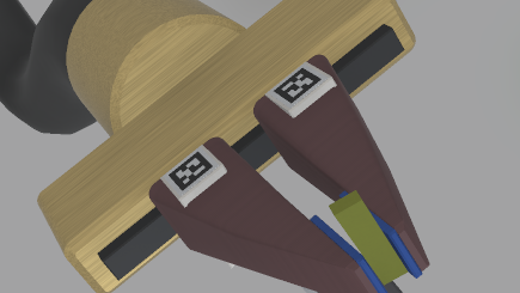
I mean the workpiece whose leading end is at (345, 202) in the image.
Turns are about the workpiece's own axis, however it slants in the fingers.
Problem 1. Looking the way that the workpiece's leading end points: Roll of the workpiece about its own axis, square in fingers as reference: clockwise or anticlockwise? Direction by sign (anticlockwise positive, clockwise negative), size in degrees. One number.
13
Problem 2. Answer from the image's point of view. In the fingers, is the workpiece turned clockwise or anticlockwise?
clockwise
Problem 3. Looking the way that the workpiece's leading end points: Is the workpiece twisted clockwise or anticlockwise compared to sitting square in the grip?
anticlockwise
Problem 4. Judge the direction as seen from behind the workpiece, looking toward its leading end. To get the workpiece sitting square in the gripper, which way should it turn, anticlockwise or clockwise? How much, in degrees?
clockwise, 13 degrees
